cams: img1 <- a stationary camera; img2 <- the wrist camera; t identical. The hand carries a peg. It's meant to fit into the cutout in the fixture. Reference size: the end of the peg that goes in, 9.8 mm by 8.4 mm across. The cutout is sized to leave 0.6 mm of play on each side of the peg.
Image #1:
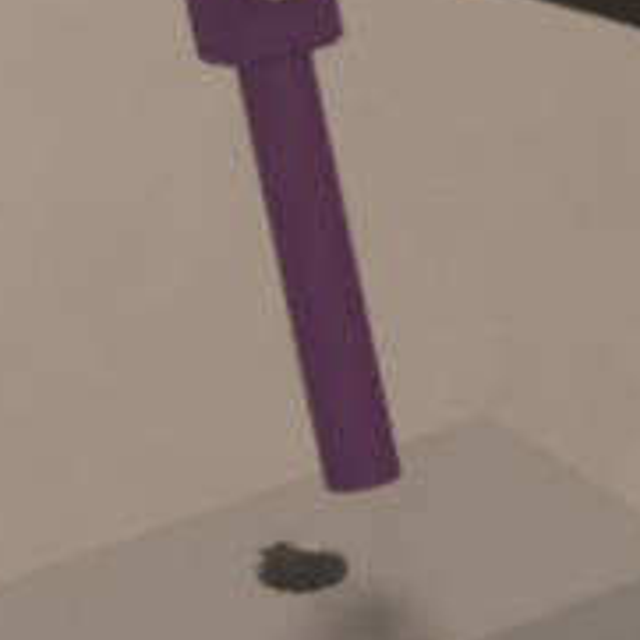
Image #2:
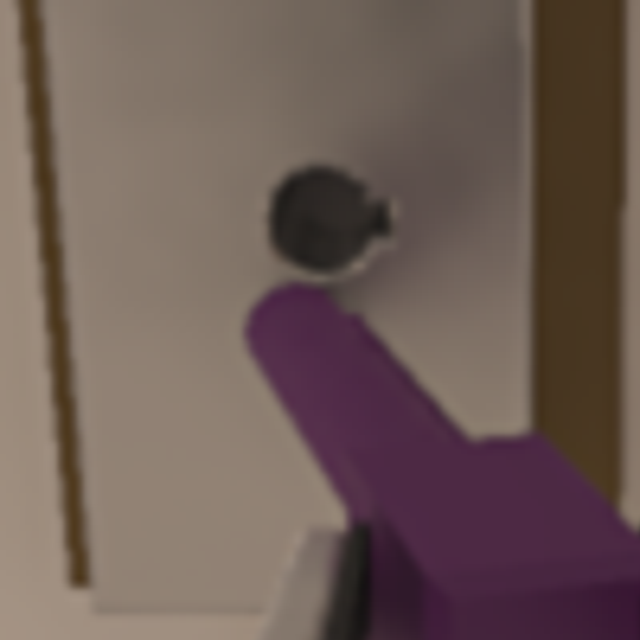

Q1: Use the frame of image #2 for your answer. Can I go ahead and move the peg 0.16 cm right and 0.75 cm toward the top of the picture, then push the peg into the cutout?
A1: No. Swing the peg's tail end 17 degrees left, pivoting on its leading end. Then make that move, and guide it straight in.
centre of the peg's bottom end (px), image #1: (363, 481)
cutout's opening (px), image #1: (302, 569)
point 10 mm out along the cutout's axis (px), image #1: (296, 487)
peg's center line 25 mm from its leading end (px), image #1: (315, 258)
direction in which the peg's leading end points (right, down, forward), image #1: [0.21, 0.97, 0.08]
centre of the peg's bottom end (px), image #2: (294, 331)
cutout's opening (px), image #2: (321, 222)
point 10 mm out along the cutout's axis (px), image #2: (309, 245)
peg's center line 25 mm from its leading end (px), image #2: (358, 419)
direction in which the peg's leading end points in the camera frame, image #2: [-0.29, -0.30, 0.91]
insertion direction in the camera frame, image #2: [0.00, -0.30, 0.95]
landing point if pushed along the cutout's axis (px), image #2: (305, 306)
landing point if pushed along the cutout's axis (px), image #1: (368, 554)
